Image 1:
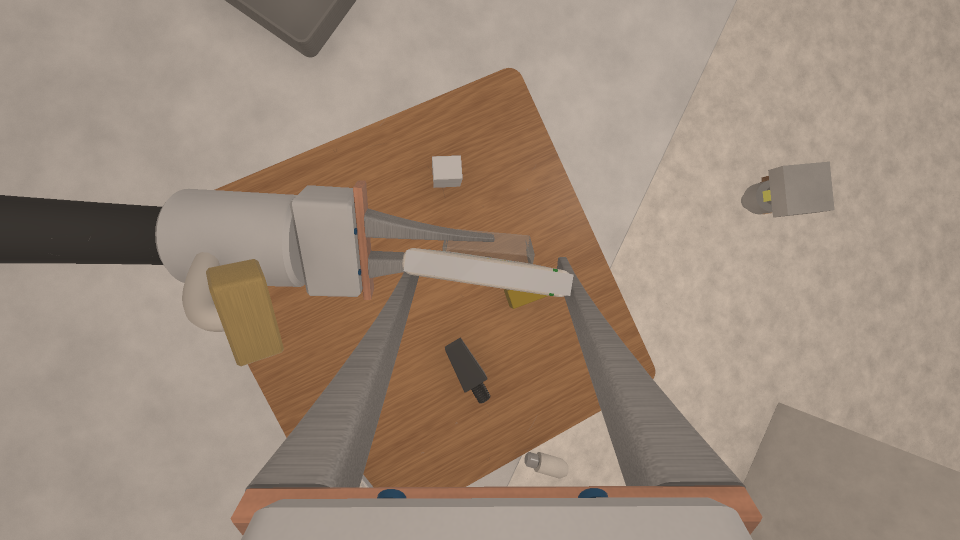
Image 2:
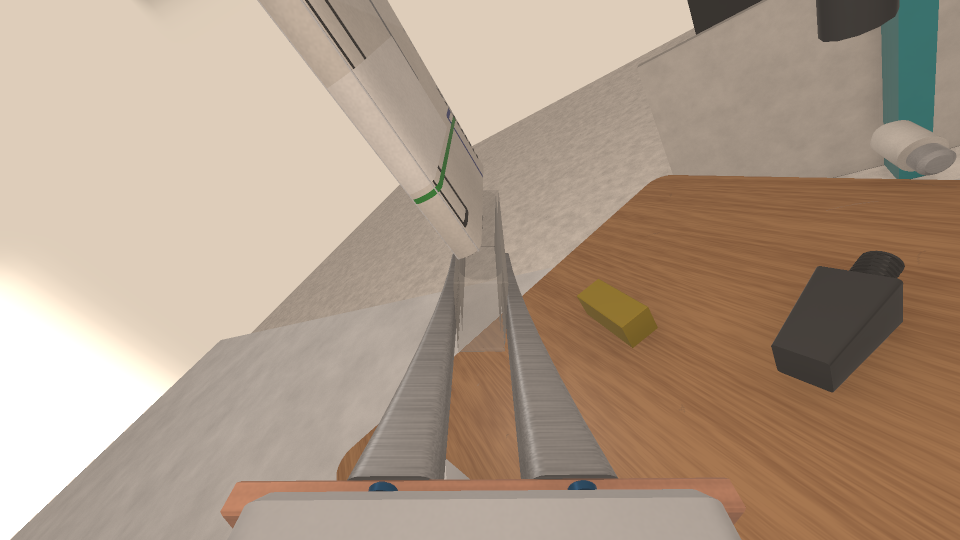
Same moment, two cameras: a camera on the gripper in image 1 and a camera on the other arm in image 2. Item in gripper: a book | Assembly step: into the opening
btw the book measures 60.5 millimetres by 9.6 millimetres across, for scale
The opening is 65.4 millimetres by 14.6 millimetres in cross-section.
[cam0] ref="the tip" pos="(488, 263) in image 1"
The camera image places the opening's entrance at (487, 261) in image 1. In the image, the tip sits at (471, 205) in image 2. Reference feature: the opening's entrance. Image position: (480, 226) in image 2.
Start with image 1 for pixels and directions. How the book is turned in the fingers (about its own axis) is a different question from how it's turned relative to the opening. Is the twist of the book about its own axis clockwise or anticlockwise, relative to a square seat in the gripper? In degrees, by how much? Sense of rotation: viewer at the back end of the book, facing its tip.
Clockwise, 10 degrees
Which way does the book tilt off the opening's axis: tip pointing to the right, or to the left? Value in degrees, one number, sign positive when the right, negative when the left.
0
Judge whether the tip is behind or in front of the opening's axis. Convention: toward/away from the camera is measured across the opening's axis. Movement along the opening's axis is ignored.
In front
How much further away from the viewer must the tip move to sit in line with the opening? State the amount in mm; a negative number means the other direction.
3.0
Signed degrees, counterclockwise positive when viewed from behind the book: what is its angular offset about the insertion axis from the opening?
-3
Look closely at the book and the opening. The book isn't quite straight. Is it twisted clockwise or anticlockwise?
clockwise
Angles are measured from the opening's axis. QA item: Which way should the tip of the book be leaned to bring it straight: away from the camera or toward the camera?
The tip should be leaned 29° toward the camera.
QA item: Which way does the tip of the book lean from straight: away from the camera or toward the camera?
The tip leans 29° away from the camera.
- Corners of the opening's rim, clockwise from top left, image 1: (444, 248), (532, 256), (529, 273), (443, 265)
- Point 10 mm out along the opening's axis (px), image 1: (487, 267)
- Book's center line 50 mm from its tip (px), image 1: (487, 266)
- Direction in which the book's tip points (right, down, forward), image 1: [0.03, -0.04, 1.00]
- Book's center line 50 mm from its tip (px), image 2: (386, 74)
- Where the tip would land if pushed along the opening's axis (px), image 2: (472, 227)
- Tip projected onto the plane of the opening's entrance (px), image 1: (488, 257)
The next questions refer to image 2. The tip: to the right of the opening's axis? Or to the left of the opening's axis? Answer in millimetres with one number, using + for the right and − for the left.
-3.1
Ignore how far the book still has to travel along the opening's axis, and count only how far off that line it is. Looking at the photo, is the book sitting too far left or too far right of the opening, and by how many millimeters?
Too far left, 3.1 mm
